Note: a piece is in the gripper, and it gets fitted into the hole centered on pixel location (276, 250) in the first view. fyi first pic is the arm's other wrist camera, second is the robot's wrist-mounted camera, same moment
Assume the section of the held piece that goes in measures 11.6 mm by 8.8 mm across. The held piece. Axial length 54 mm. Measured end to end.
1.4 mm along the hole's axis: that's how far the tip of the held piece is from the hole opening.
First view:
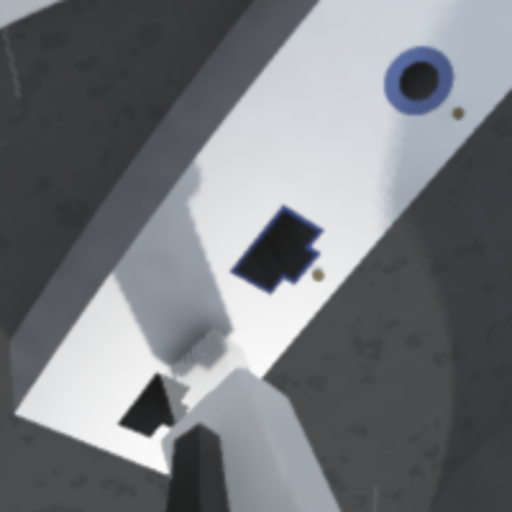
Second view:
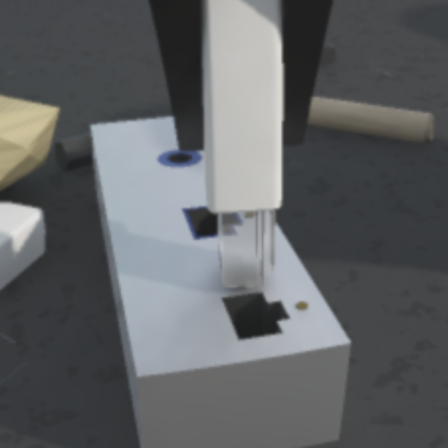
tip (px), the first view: [201, 361]
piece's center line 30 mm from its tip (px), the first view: [249, 488]
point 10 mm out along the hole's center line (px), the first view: [295, 284]
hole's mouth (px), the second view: [208, 221]
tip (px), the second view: [240, 269]
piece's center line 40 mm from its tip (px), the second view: [237, 38]
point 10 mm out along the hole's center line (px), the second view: [207, 175]
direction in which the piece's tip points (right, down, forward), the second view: [0.06, 0.95, 0.32]
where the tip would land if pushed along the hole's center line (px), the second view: [240, 276]
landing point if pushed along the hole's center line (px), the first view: [199, 356]
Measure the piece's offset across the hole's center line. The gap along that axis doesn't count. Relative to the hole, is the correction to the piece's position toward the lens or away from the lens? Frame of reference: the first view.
Toward the lens
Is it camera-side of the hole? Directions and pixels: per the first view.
No.
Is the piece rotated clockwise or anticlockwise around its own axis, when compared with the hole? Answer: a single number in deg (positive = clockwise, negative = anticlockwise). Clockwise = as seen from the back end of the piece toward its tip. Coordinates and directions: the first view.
9
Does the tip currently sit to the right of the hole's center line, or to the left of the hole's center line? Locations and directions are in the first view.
left
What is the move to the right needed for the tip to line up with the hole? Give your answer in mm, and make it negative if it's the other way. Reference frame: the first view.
17.3
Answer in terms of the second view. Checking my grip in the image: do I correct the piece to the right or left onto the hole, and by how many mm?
Left, 5.7 mm
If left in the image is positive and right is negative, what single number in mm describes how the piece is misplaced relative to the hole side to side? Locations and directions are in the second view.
-5.7 mm
